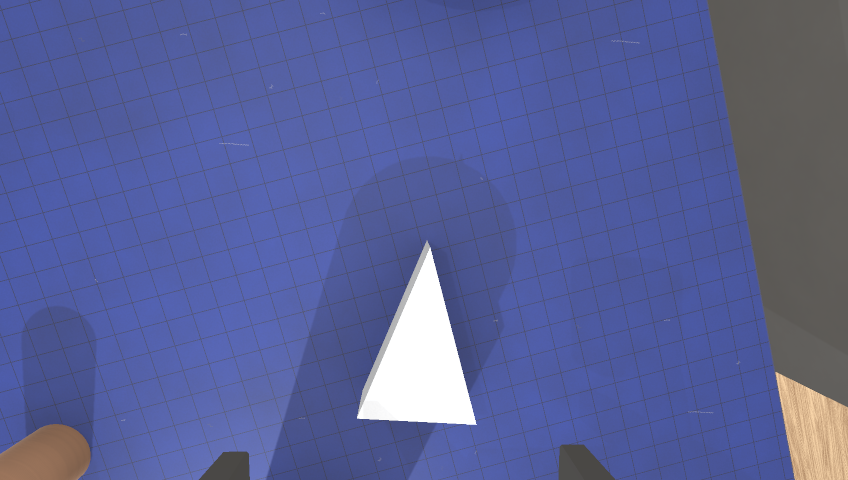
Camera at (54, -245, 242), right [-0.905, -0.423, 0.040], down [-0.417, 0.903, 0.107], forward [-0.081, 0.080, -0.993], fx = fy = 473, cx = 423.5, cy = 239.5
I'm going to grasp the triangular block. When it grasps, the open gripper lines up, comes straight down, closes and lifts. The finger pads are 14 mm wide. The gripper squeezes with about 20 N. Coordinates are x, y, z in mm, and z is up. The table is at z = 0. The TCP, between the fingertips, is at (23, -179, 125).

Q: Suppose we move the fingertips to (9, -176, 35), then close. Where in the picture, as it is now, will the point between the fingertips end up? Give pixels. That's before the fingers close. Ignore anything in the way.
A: (431, 368)

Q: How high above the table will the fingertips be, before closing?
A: 35 mm

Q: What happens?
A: The fingers miss it, and close on air.
